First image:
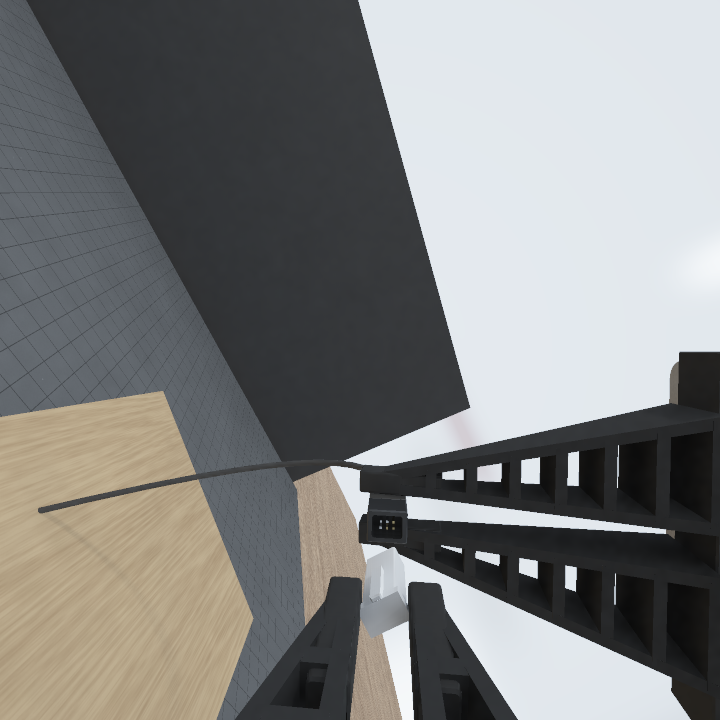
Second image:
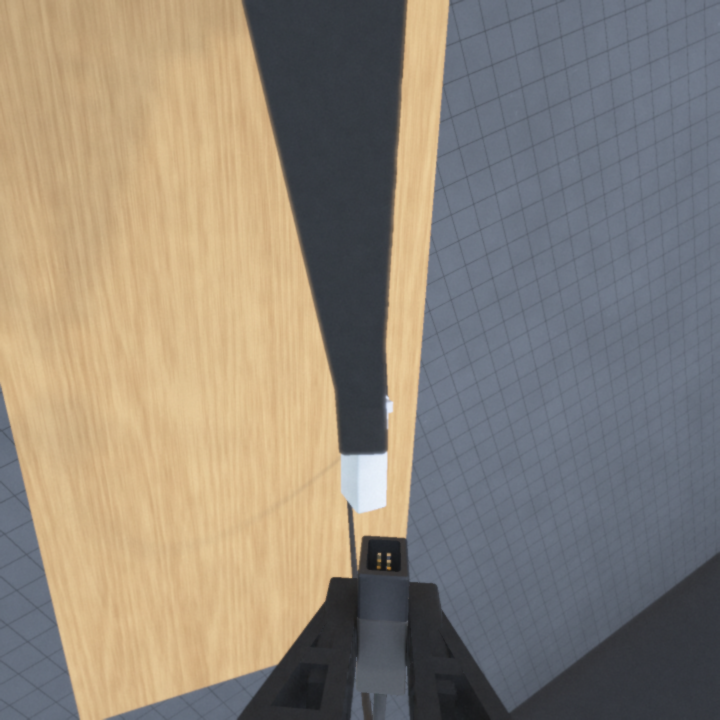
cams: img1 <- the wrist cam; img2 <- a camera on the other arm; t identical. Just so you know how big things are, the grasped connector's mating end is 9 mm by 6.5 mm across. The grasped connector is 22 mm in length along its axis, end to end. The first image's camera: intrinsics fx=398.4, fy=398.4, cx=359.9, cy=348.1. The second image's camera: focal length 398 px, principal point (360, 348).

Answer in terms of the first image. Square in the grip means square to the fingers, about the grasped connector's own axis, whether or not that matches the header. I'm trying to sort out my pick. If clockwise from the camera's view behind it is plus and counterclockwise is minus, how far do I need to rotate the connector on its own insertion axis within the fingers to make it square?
29°
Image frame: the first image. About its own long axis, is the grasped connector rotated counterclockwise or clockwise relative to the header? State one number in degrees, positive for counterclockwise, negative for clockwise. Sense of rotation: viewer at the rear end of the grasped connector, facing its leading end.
29
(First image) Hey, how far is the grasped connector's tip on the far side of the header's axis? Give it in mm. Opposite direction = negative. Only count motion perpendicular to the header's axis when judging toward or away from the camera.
5
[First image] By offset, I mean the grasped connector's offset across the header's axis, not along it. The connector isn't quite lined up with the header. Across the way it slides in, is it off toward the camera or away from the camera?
away
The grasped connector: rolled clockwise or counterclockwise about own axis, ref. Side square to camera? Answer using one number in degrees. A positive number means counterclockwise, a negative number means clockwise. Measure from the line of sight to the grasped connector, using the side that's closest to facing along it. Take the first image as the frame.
29
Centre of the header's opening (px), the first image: (387, 527)
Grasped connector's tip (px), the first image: (385, 562)
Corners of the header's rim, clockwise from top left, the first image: (372, 514), (402, 516), (402, 539), (371, 537)
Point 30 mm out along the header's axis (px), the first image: (385, 583)
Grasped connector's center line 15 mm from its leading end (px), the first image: (384, 595)
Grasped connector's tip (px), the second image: (362, 499)
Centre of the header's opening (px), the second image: (384, 554)
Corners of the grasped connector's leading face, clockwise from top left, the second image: (339, 492), (367, 485), (387, 507), (357, 515)
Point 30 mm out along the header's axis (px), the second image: (387, 418)
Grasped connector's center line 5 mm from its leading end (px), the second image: (363, 477)
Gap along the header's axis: 12 mm
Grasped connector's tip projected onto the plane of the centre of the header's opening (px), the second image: (362, 552)
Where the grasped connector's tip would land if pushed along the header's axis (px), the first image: (386, 541)
